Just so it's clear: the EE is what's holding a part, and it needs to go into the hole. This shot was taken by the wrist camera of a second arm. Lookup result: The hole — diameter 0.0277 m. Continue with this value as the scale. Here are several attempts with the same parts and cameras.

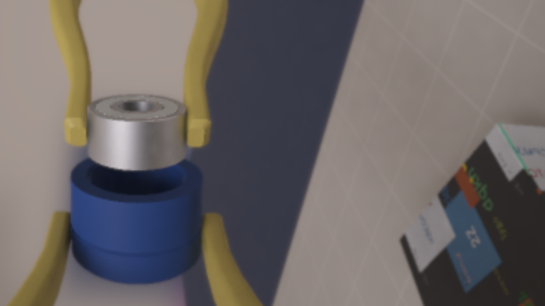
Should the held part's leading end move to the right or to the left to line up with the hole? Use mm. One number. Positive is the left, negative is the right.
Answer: 0.1
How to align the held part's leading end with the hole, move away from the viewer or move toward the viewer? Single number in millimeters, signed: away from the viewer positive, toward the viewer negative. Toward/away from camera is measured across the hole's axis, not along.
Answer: 6.4
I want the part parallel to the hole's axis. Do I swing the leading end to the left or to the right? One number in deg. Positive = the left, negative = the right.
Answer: 0.0
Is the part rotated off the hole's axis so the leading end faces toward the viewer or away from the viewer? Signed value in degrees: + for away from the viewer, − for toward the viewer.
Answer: -0.3
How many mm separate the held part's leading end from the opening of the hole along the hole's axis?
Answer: 9.2 mm

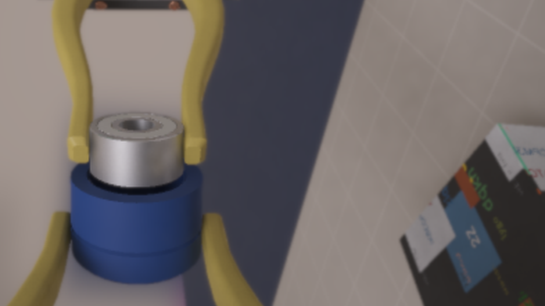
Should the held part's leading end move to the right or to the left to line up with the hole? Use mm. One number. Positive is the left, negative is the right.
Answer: 0.0
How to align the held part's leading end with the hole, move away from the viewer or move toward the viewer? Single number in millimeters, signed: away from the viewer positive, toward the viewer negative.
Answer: 0.0
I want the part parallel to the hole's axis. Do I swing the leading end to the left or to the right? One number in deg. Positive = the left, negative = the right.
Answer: 0.0
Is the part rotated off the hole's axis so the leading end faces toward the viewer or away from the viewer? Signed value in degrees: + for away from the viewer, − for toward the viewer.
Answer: 0.0
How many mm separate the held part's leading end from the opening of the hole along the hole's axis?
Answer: 1.8 mm

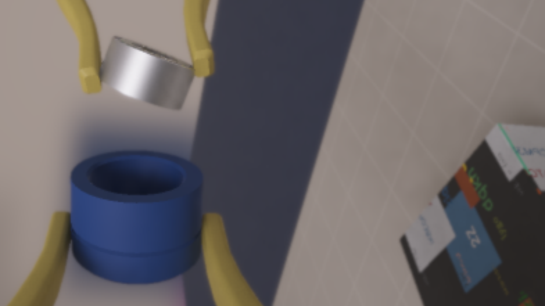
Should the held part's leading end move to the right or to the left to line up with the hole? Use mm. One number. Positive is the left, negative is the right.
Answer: 0.7
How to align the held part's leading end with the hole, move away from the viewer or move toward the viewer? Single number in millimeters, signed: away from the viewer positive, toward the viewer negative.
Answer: -9.0
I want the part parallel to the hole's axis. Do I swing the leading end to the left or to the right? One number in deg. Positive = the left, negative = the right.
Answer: -20.9
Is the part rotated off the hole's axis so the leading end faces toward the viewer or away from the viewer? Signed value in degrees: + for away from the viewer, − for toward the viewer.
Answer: -5.3
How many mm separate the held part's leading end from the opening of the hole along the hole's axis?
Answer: 22.4 mm

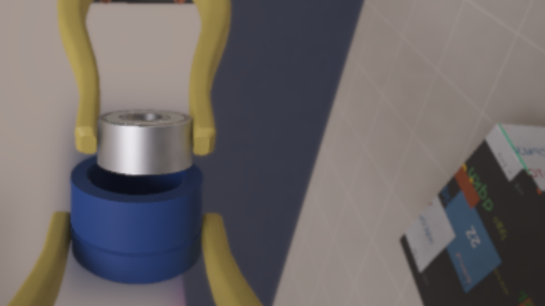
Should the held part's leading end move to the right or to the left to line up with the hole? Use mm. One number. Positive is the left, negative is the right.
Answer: 2.4
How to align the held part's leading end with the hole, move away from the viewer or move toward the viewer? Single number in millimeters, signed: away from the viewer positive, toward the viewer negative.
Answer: 1.4
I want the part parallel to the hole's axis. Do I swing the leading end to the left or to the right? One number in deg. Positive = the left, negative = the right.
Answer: 0.5
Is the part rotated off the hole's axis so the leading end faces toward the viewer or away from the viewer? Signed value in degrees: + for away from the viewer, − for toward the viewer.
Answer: -7.0
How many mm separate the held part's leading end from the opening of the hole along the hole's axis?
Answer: 4.3 mm

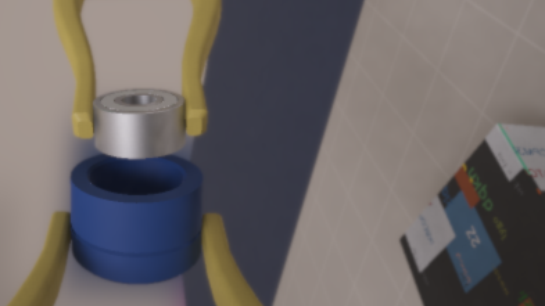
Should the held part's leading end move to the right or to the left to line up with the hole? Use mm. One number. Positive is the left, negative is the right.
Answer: 1.1
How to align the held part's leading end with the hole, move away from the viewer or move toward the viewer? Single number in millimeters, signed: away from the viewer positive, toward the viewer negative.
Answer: -5.5
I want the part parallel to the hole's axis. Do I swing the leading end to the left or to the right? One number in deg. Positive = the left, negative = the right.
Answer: 2.3
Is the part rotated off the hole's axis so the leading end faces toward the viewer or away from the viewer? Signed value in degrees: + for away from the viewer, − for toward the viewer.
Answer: 0.2
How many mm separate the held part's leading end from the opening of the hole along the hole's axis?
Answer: 7.9 mm

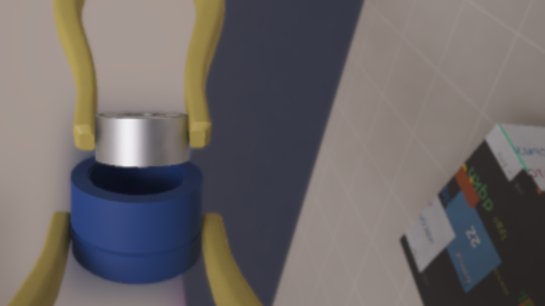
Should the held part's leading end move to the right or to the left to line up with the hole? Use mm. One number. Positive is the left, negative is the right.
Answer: 1.6
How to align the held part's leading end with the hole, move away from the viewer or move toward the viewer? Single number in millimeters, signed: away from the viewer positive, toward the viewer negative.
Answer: -1.7
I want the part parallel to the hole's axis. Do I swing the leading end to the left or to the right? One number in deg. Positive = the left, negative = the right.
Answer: 0.6
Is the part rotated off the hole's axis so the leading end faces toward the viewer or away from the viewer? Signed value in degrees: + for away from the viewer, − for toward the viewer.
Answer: -12.5
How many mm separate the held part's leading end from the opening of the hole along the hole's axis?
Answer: 3.9 mm

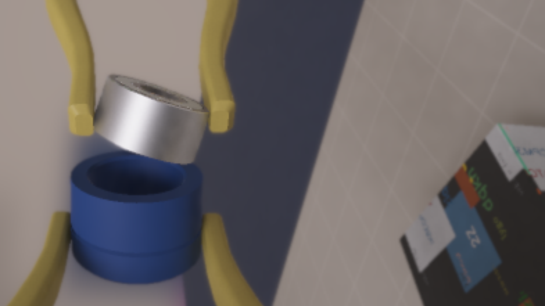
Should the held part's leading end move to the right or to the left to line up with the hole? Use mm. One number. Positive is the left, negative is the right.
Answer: 1.6
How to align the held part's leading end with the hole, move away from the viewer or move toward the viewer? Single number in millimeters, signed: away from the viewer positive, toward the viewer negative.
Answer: 20.0
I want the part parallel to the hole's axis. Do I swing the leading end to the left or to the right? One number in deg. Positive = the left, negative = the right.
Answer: -18.4
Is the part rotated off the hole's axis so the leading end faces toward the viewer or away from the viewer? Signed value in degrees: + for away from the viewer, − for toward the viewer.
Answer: -5.9
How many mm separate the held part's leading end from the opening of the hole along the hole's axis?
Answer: 17.2 mm

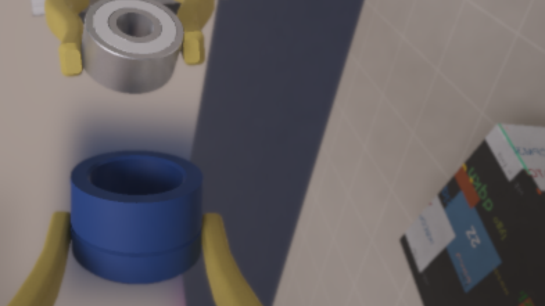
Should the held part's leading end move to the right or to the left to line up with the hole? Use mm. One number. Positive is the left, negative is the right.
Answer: -2.7
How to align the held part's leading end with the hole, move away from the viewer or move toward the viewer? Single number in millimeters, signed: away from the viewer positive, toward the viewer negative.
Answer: -2.0
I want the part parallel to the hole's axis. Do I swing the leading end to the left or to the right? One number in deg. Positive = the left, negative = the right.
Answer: -9.1
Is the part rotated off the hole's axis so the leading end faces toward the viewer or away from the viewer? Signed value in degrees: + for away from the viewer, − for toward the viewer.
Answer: 31.9
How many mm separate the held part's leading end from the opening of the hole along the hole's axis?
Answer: 33.9 mm
